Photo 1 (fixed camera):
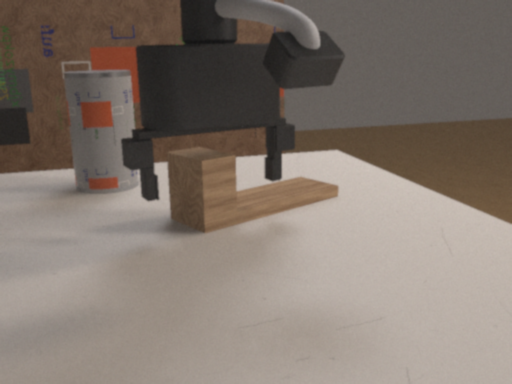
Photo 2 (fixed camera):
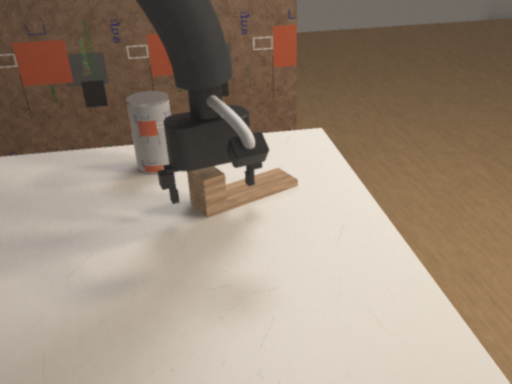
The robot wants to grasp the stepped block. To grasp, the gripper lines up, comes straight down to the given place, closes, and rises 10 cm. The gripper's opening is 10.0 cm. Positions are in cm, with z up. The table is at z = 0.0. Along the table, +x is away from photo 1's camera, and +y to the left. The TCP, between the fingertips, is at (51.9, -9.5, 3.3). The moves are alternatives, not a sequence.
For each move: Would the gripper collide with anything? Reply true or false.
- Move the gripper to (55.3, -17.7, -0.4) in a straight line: true
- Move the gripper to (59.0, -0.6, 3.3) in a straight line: false
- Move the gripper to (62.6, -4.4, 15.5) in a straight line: false
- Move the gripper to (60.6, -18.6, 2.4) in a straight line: true
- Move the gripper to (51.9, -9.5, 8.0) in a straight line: false
